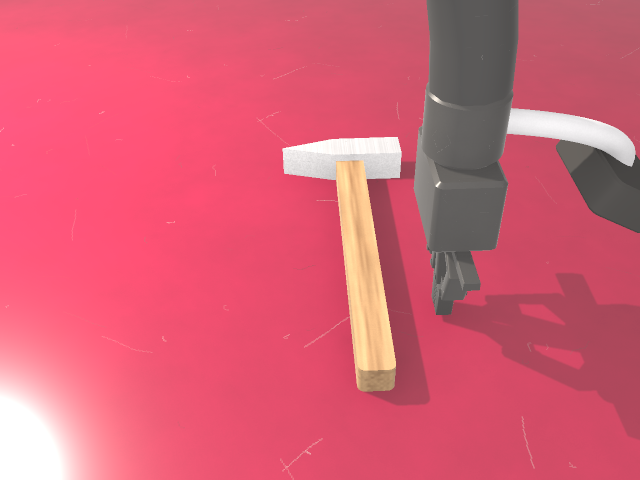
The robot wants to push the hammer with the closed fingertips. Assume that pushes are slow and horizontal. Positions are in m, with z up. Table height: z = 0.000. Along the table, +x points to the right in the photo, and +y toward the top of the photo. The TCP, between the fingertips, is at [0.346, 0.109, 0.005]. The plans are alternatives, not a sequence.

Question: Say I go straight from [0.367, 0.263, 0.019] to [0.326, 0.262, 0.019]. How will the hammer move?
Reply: It slides along with almost no turn.

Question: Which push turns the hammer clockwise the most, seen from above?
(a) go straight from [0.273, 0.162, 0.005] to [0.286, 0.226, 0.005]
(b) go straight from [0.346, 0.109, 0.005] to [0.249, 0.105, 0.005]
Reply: (b)

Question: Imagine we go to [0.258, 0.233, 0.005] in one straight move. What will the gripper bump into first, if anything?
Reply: The hammer
